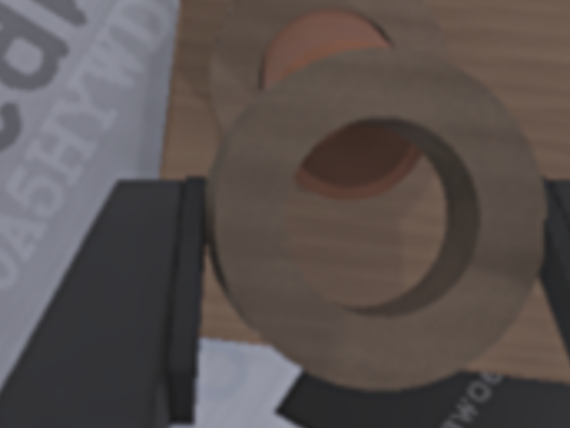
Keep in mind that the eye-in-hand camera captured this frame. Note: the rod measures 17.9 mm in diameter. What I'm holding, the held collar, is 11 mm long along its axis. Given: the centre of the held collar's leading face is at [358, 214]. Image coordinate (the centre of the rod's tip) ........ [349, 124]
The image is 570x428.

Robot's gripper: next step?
Swing the held collar's rear end 8° left and 14° toward the bottom of the picture, pivoting on its leading end. Shift the held collar 8.3 mm toward the top of the picture. Then push it straight on.
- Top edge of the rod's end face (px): [350, 60]
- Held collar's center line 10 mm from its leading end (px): [381, 216]
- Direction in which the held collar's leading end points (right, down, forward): [-0.14, 0.07, 0.99]

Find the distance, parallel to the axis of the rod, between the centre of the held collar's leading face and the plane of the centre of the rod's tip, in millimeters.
Unclear from nearly end-on: roughly 0 to 12 mm. A look from the side would settle it.
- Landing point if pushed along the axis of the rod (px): [353, 199]
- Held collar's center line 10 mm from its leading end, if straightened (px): [367, 242]
